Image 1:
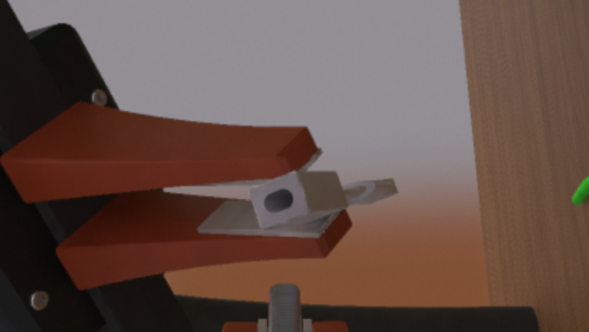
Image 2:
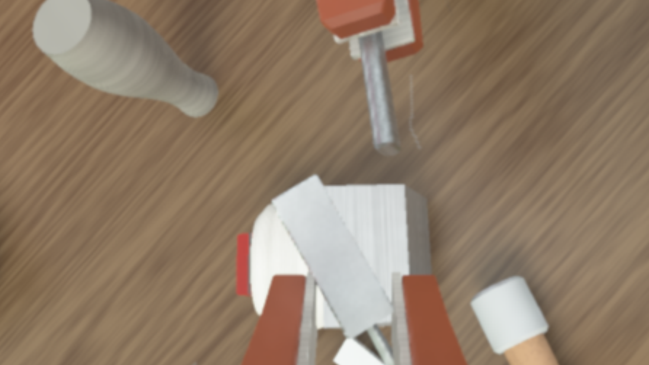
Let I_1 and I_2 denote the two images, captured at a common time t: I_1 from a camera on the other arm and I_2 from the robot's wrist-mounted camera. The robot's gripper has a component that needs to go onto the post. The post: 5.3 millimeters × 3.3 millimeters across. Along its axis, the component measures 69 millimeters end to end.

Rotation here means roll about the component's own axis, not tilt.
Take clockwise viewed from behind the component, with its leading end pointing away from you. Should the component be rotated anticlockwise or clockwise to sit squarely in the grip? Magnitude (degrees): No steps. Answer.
5° anticlockwise
